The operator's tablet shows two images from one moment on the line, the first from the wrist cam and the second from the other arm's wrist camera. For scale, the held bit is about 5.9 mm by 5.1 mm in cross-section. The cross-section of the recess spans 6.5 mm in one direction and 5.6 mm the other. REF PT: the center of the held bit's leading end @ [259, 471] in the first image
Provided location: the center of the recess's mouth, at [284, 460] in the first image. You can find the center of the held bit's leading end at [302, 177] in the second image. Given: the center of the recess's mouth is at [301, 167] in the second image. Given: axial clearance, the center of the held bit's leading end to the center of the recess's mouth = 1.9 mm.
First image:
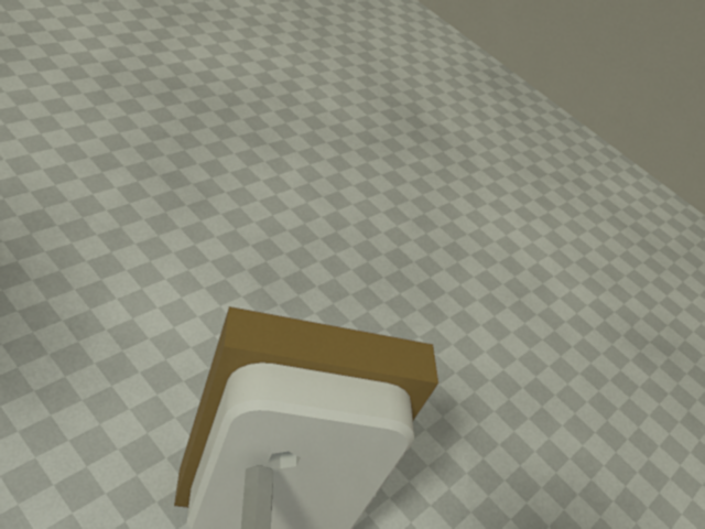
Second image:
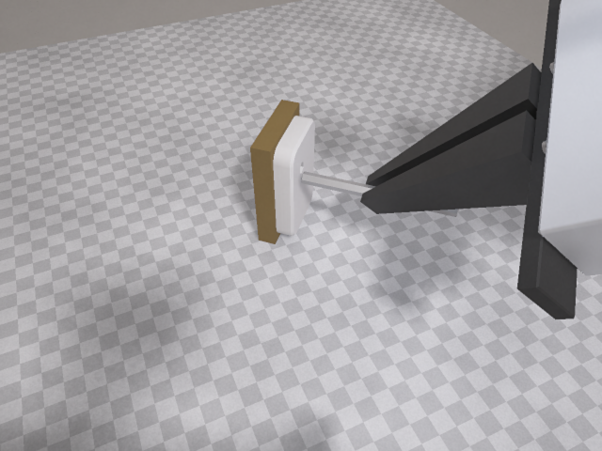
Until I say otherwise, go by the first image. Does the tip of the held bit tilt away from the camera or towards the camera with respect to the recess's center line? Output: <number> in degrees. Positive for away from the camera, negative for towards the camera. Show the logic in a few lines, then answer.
If it were straight, the held bit would be seen about 61° from end-on
It's seen about 61° from end-on
Its tail end leans 61 - 61 = 0°
So: 0
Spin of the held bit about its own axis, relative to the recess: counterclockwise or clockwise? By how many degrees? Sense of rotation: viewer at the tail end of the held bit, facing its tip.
Counterclockwise, 15°
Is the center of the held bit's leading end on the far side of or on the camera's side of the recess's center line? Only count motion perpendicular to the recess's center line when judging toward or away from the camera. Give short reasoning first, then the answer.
The first image: tip at [259, 471], recess at [284, 460]
The second image: tip at [302, 177], recess at [301, 167]
Let g be the gap along the axis, d the offset away from the first image's camera, and s the offset to the right in the first image
s ≈ -4.5 mm
In the first image it looks 2.2 mm out along the axis: 0.86 g + 0.5 d + 0.01 s = 2.2
In the second image it looks 4.3 mm across the axis (down is positive): 0.6 d - 0.8 s = 4.3
Solving: g = 1.9 mm, d = 1.2 mm
So: Far side
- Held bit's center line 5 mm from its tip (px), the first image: [258, 496]
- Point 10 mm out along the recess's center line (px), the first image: [282, 509]
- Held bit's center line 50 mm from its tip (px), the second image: [406, 199]
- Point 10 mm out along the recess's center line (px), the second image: [321, 171]
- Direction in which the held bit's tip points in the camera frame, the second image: [-0.95, -0.23, 0.21]
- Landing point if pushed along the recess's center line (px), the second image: [298, 176]
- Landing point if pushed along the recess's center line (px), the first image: [260, 462]
